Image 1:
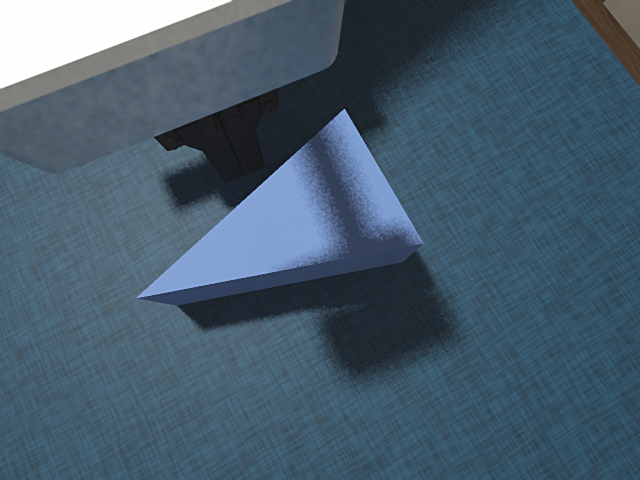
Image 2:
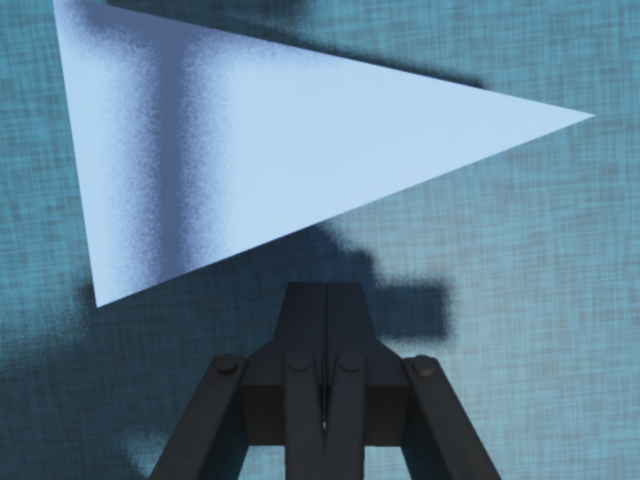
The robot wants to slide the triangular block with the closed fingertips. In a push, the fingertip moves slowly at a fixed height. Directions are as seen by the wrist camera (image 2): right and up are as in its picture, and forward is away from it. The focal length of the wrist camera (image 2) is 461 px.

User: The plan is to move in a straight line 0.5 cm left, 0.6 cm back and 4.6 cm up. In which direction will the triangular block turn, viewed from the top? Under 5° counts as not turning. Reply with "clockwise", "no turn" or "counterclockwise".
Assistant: counterclockwise
